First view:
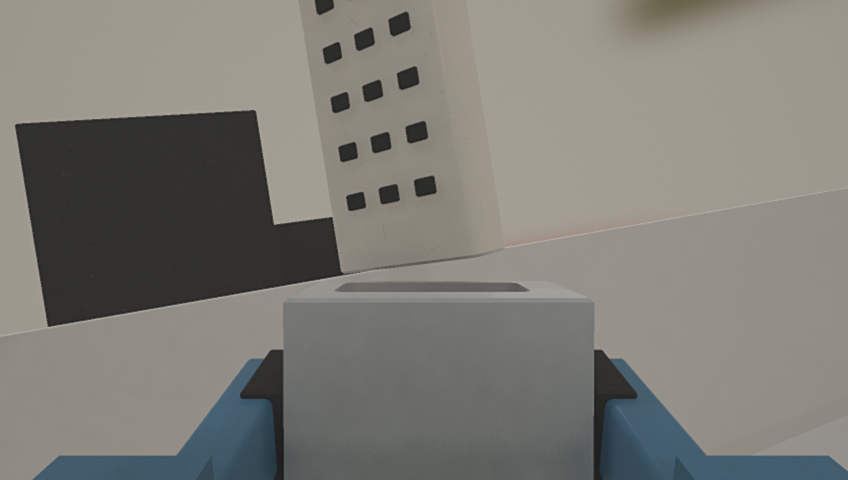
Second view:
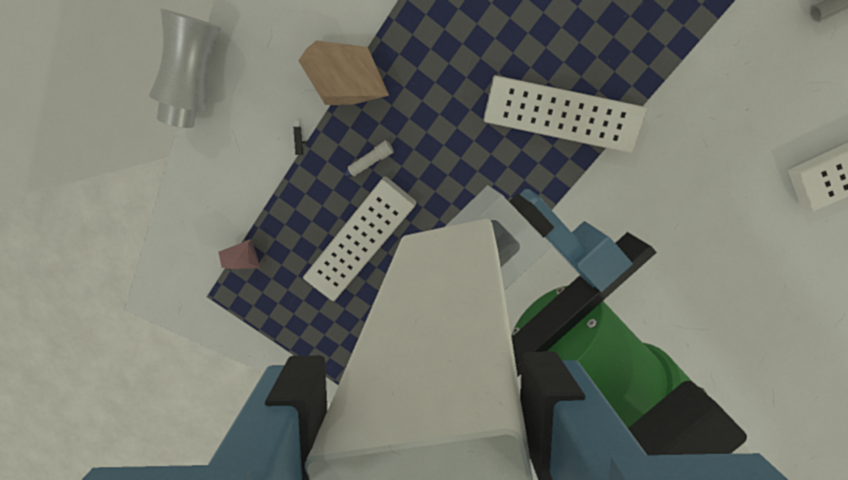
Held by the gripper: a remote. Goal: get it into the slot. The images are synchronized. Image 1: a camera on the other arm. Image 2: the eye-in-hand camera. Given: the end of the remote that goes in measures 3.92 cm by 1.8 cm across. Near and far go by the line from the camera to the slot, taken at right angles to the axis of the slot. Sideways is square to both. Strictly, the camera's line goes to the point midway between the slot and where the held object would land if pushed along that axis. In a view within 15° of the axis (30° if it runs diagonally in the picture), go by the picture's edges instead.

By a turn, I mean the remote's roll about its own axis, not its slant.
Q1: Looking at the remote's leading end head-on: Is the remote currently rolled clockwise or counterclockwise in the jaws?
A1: clockwise
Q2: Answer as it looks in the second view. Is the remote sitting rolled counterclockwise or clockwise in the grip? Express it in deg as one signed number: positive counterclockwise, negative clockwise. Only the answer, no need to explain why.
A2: 14
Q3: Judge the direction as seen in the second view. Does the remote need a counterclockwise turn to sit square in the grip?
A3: no
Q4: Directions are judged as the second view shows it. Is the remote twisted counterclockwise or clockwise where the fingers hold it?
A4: counterclockwise
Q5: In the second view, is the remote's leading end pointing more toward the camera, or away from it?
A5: away
